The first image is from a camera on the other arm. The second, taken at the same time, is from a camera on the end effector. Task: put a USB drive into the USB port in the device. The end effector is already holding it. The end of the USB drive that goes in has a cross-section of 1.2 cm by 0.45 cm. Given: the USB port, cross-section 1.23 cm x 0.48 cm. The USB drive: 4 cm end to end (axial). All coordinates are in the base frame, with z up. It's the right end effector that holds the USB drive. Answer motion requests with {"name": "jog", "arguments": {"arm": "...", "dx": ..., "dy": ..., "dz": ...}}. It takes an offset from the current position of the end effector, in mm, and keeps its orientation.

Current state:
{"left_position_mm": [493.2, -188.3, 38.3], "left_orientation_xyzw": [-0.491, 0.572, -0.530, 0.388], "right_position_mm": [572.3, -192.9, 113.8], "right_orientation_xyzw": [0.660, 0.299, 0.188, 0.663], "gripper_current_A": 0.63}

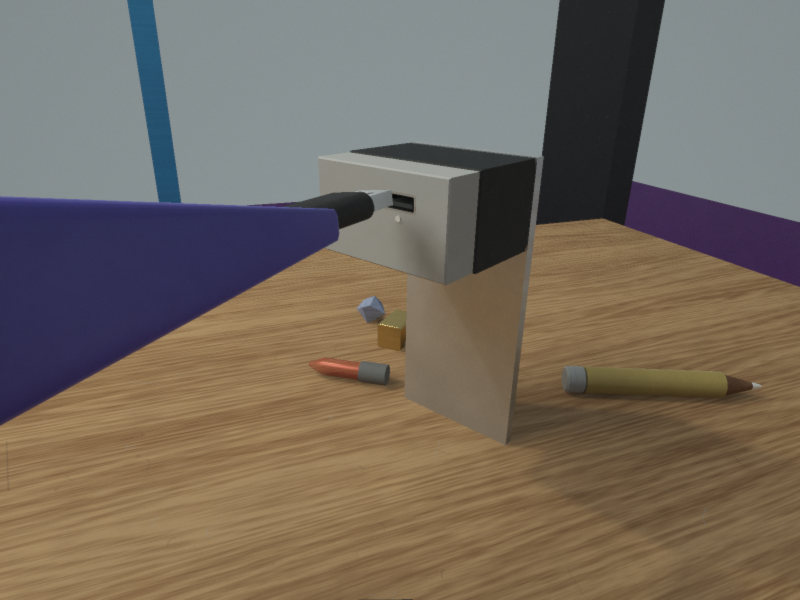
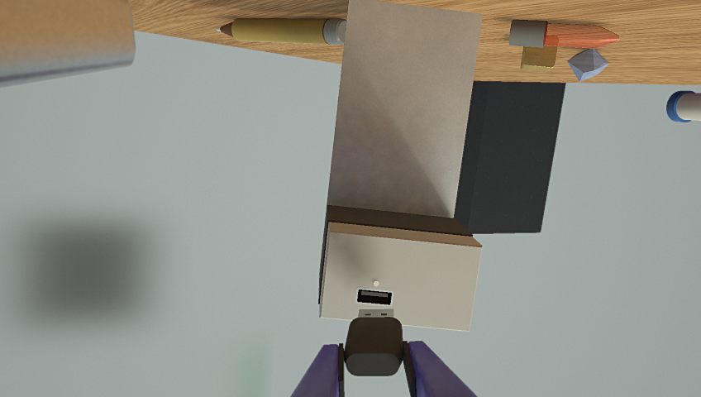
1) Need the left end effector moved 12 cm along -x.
{"name": "jog", "arguments": {"arm": "left", "dx": -120.0, "dy": 0.0, "dz": 0.0}}
